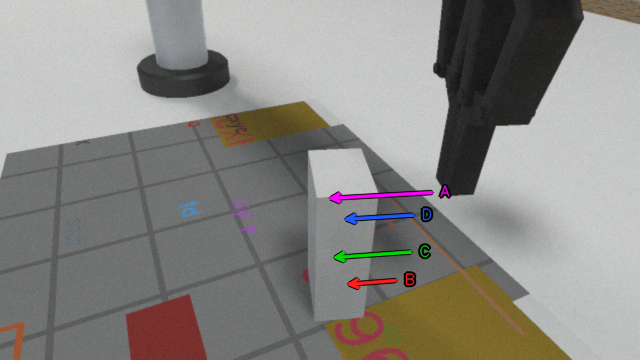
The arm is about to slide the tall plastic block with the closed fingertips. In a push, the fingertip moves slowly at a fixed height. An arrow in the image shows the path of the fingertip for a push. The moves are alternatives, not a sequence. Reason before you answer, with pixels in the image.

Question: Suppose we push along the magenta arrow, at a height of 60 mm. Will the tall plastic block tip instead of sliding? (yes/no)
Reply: Center of mass: [337, 237]
Path: [431, 192] to [331, 198]
The push is 60 mm up, and the edge of the base is 12 mm past the center of mass.
Tipping takes table friction over about 0.2, and most tables have more.
Answer: yes

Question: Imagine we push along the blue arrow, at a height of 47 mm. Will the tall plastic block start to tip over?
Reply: Center of mass: [337, 237]
Path: [412, 215] to [347, 219]
The push is 47 mm up, and the edge of the base is 12 mm past the center of mass.
Tipping takes table friction over about 0.3, and most tables have more.
Answer: Yes
